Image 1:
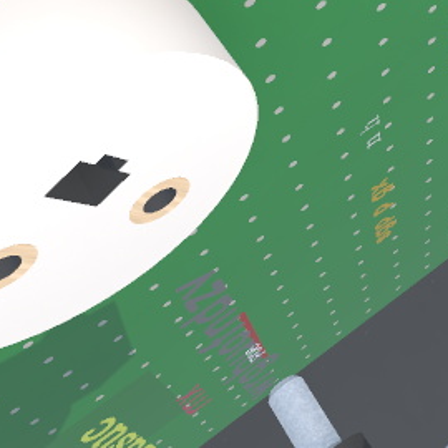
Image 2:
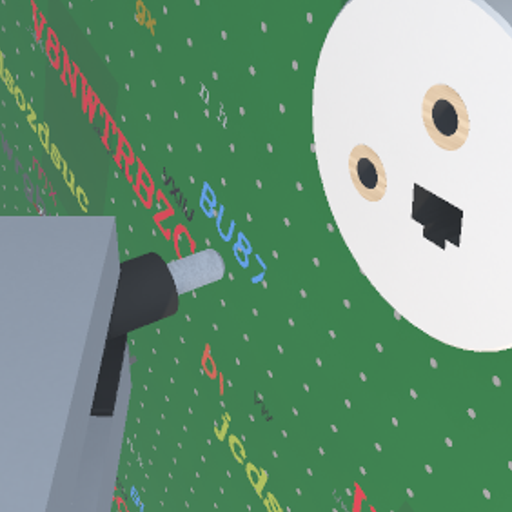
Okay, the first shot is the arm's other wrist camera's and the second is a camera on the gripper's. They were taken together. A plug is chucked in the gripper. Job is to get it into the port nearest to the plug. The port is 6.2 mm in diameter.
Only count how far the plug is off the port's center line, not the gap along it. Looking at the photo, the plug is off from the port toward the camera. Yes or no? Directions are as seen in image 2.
Yes
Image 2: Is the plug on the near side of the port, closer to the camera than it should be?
Yes
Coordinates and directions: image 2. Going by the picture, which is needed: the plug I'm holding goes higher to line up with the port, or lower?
higher
